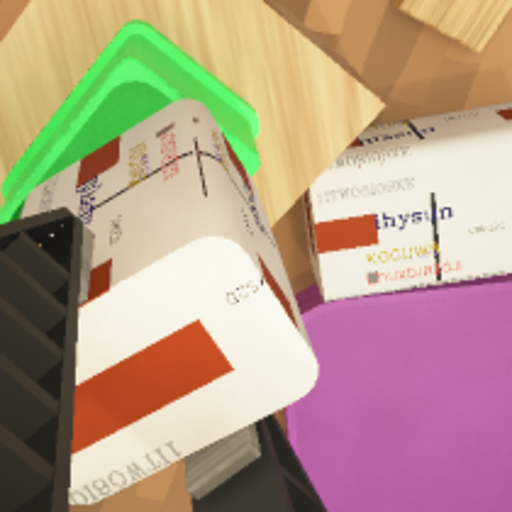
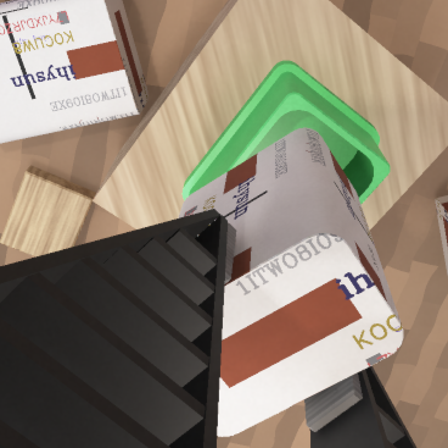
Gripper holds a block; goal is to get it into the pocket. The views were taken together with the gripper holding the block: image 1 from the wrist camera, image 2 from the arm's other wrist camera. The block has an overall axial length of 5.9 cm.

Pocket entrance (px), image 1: [120, 199]
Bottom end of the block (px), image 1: [140, 200]
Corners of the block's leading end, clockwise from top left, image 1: [14, 199], [195, 88], [266, 201], [92, 301]
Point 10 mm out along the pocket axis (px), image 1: [117, 220]
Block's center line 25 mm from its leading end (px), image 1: [140, 260]
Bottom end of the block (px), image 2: [270, 205]
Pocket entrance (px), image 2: [285, 200]
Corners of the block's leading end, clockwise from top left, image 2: [174, 204], [311, 119], [365, 205], [233, 281]
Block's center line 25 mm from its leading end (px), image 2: [269, 250]
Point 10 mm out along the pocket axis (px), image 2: [288, 217]
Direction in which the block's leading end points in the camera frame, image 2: [0.00, -0.40, 0.92]
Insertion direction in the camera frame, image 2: [-0.04, -0.41, 0.91]
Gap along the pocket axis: 1.5 mm
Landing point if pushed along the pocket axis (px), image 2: [269, 202]
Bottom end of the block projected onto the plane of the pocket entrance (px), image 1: [141, 197]
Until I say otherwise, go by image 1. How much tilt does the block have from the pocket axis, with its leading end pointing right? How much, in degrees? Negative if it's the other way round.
-3
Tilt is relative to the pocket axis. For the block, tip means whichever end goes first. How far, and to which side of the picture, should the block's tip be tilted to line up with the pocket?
3° to the right
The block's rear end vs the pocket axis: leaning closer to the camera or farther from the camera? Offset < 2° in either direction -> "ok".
ok
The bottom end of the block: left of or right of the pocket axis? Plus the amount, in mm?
3.8 mm right
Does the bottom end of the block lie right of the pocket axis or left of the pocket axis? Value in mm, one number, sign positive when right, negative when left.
+3.8
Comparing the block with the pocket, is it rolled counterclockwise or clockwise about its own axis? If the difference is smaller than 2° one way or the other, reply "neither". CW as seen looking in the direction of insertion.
Clockwise
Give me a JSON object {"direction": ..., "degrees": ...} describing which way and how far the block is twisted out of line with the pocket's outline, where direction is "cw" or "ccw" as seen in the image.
{"direction": "cw", "degrees": 19}
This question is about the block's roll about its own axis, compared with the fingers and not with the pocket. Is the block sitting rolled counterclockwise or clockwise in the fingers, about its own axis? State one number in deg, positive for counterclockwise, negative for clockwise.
-11
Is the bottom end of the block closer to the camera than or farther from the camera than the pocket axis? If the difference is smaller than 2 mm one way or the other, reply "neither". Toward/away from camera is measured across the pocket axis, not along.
neither
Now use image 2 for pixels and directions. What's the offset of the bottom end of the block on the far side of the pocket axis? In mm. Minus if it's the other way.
0.0
